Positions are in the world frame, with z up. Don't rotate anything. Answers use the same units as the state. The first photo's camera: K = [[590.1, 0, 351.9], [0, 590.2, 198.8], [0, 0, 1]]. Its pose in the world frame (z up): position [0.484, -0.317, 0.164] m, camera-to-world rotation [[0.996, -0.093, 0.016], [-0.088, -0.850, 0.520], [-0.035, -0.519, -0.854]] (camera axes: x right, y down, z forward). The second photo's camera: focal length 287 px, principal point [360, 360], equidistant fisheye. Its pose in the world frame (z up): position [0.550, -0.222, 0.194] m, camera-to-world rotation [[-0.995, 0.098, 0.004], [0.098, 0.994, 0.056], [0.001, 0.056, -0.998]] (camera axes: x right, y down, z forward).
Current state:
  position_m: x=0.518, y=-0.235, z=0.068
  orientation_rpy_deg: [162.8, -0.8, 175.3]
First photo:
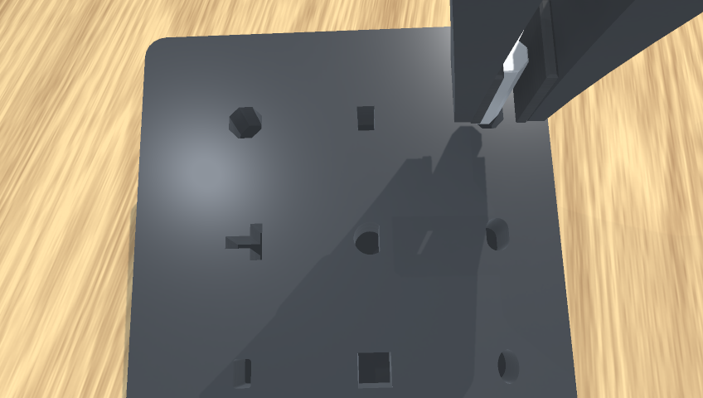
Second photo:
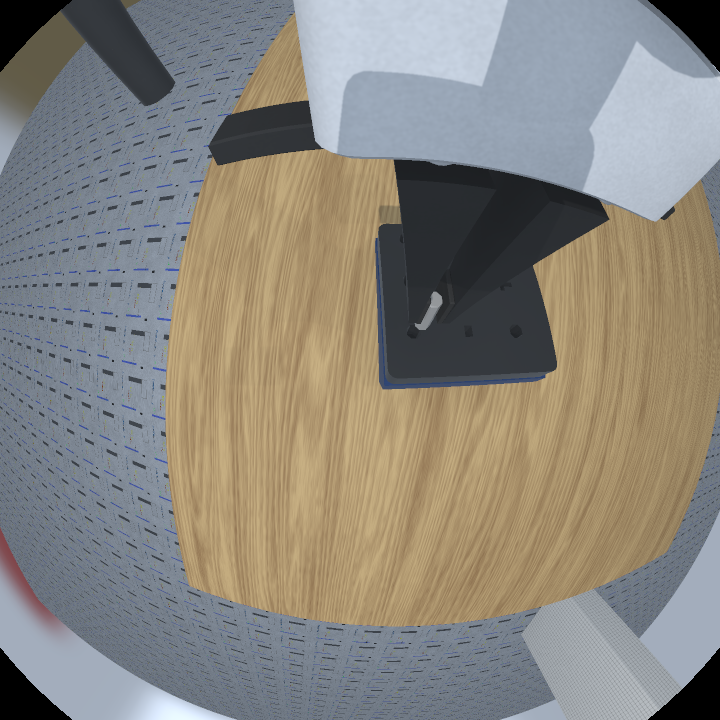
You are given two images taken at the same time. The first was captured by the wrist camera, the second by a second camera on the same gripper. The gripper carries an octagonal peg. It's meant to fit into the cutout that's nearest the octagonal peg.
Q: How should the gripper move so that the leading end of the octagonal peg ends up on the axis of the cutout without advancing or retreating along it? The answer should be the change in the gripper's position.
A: x=0.003, y=0.001, z=0.001

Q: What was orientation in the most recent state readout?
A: [162.8, -0.8, 175.3]
